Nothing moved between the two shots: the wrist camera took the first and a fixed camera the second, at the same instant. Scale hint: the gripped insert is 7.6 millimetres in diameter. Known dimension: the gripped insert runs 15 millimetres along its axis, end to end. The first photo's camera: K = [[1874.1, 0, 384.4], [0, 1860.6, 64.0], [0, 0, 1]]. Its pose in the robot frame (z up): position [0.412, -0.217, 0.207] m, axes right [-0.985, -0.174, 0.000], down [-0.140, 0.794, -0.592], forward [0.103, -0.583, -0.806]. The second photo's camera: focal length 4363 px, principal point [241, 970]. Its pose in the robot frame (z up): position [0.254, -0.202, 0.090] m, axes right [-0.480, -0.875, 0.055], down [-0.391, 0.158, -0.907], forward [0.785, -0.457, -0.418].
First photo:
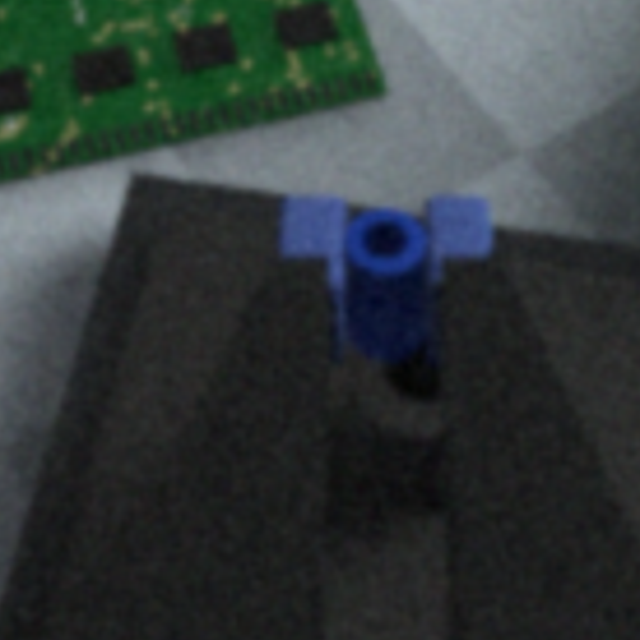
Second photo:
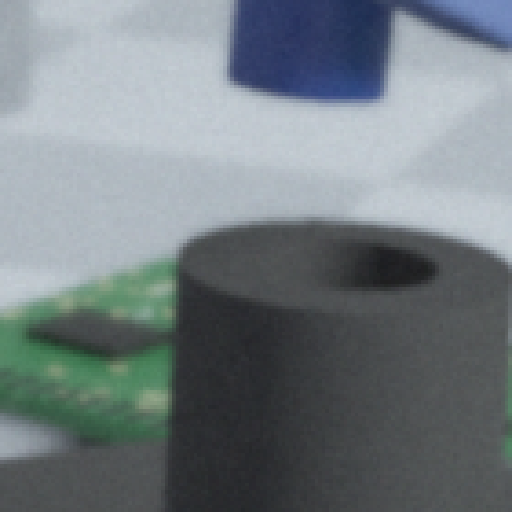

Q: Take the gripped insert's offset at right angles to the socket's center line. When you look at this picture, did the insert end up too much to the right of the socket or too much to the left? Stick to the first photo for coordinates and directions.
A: left
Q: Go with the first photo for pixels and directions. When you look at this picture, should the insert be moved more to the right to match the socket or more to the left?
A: right
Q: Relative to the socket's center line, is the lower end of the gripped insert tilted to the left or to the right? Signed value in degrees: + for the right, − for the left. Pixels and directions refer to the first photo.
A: 0
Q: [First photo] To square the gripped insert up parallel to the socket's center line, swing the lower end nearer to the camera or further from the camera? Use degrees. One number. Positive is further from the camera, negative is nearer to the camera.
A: 4
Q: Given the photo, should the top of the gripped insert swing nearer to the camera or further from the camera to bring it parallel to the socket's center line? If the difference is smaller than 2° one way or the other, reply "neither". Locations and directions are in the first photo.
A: Nearer
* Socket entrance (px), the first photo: [424, 364]
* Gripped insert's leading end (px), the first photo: [385, 328]
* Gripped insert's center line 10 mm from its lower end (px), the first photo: [384, 271]
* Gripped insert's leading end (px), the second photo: [305, 87]
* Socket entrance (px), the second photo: [347, 264]
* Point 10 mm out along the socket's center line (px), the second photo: [361, 48]
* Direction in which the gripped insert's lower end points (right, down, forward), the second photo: [-0.11, 0.92, 0.37]
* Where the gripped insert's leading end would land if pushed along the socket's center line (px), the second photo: [295, 243]
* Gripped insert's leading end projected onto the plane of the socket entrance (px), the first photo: [385, 363]
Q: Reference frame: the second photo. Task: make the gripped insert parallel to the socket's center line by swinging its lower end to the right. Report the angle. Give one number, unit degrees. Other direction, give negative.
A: 3
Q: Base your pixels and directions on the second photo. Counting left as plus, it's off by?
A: 2.5 mm
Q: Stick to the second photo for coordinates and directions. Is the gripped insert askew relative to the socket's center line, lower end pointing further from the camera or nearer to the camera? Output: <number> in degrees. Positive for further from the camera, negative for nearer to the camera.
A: -3
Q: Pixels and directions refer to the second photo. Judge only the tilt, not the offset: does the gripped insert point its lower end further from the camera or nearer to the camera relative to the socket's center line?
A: Nearer
